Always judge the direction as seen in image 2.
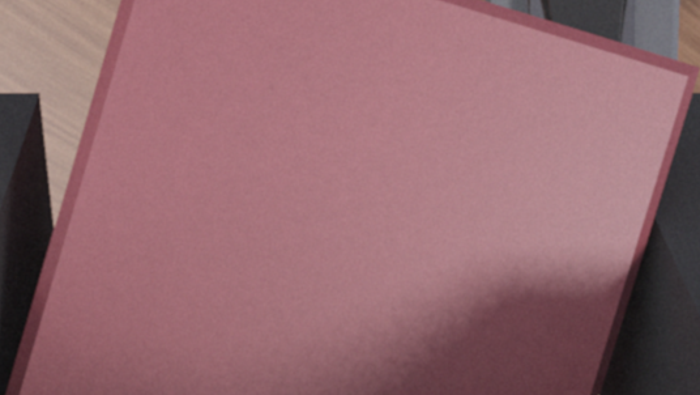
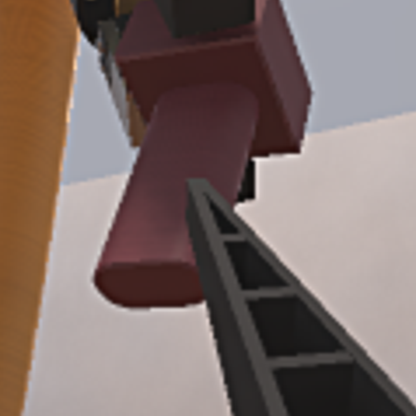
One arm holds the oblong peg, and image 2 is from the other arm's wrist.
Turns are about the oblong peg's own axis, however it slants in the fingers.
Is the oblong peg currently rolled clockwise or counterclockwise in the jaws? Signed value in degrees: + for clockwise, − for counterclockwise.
-16.6
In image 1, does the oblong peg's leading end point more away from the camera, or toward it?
away
